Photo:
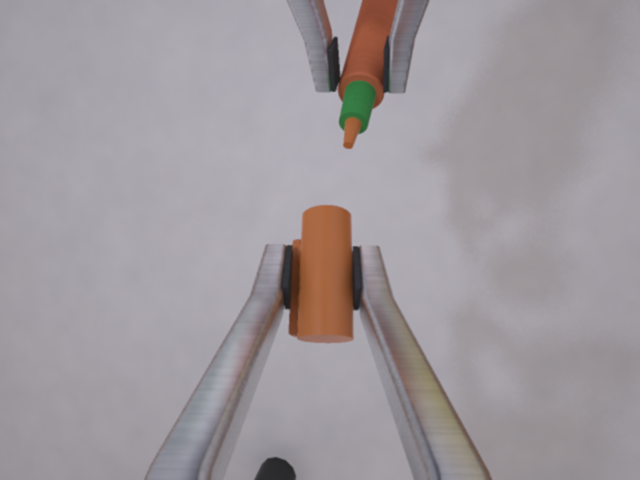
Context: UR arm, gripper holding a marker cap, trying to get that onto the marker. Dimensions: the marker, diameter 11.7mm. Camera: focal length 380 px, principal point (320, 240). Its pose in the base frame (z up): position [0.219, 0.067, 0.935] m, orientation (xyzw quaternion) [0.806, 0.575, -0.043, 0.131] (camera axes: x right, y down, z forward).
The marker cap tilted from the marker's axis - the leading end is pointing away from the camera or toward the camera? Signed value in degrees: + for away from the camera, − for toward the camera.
-4.2
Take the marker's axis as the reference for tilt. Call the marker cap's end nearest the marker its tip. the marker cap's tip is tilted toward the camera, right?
yes
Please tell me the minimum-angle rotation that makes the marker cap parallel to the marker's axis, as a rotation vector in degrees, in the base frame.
[3, -9, -8]
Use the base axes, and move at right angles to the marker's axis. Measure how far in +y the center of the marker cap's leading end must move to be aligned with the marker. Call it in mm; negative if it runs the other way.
0.5
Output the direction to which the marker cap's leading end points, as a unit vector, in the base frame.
[-0.83, 0.19, -0.53]
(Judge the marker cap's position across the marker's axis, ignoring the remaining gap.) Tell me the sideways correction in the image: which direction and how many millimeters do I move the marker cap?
Right, 1.4 mm
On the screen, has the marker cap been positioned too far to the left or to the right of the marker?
It has been positioned too far to the left.
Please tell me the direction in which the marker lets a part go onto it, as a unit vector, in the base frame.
[-0.70, 0.33, -0.63]
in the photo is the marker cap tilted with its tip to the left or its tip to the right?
left
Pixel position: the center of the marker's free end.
(348, 145)
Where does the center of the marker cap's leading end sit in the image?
(326, 216)
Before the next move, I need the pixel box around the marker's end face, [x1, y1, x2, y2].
[343, 141, 353, 149]
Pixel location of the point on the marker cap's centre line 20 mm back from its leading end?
(326, 279)
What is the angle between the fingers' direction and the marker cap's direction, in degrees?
23.5
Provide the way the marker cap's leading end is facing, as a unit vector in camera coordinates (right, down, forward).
[0.02, -0.92, 0.39]
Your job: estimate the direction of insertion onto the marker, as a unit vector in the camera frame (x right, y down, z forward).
[0.21, -0.86, 0.46]
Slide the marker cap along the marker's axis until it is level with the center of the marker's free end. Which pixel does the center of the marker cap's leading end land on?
(344, 141)
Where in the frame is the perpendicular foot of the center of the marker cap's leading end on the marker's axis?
(330, 219)
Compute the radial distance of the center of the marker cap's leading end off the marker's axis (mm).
1.9
